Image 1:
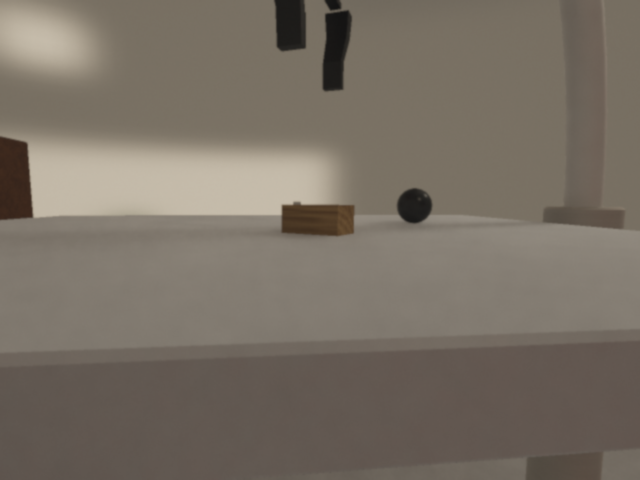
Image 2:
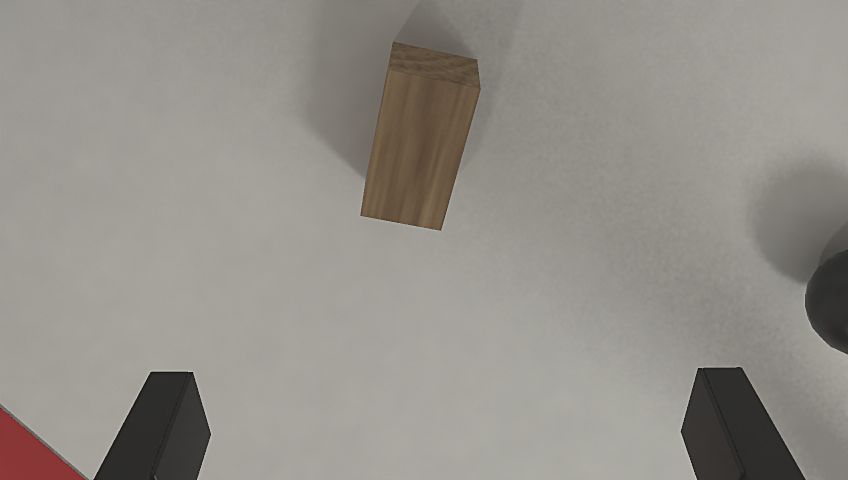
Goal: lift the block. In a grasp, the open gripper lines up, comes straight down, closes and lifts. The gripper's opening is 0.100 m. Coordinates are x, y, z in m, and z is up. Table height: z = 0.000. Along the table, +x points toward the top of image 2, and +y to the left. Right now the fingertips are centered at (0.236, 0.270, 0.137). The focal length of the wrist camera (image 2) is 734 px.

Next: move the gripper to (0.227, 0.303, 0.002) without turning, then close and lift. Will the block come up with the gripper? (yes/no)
yes
